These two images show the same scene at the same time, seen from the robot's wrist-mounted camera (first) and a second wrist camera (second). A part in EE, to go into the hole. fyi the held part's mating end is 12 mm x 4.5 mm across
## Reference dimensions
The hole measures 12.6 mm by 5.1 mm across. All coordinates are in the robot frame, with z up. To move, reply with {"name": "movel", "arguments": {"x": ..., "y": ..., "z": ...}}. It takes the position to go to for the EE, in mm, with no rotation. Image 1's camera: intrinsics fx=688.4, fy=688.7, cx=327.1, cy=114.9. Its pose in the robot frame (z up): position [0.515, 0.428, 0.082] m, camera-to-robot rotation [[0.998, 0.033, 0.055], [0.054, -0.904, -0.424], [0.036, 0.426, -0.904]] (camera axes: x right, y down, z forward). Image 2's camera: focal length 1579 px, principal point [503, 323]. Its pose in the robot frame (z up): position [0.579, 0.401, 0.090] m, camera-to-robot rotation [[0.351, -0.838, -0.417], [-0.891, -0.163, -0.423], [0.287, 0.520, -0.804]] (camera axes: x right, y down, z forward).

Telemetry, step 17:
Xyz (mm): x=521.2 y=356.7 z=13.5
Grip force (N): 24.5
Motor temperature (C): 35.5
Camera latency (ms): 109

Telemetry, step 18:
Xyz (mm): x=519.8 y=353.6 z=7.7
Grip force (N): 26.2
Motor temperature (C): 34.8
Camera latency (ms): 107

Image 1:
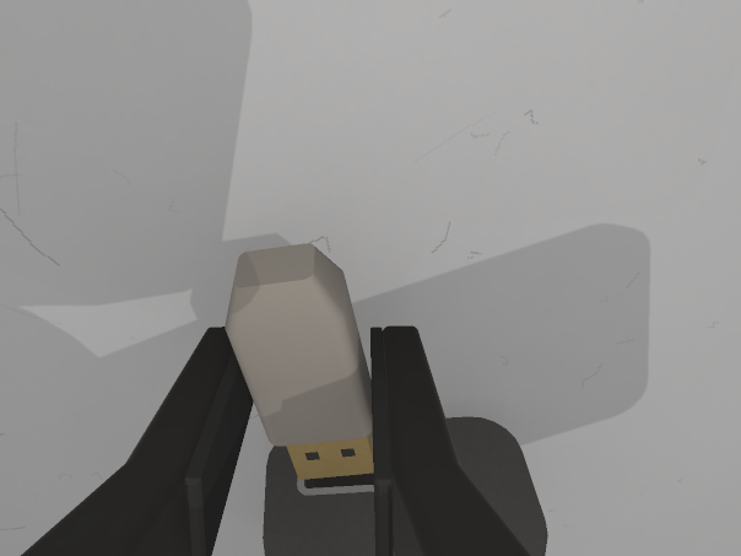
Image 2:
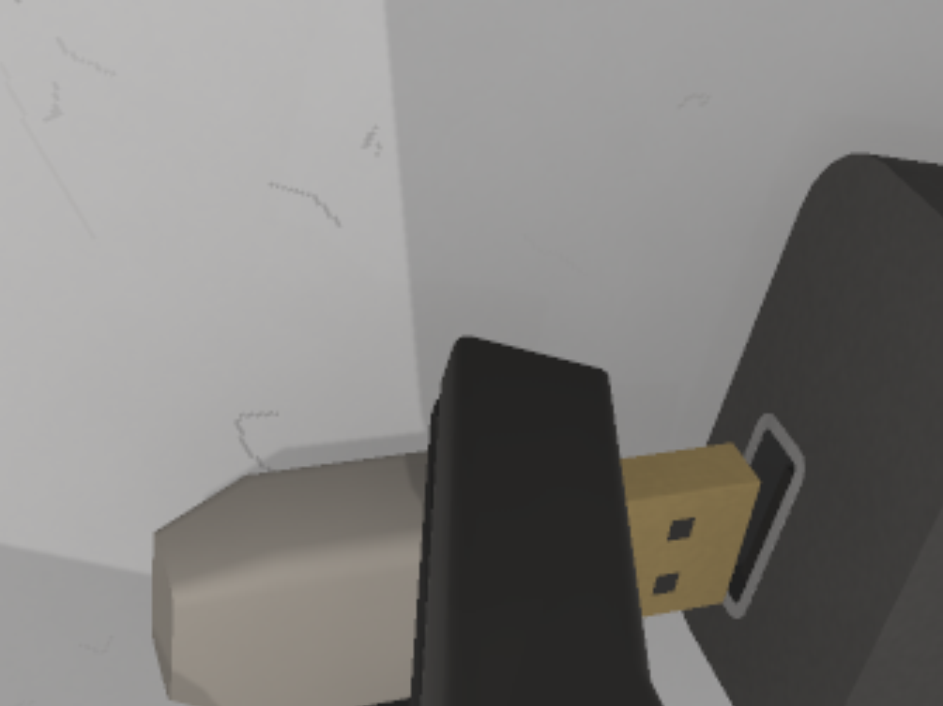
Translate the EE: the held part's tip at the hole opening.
{"name": "movel", "arguments": {"x": 521.0, "y": 352.5, "z": 8.2}}

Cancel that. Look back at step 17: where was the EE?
x=521.2 y=356.7 z=13.5
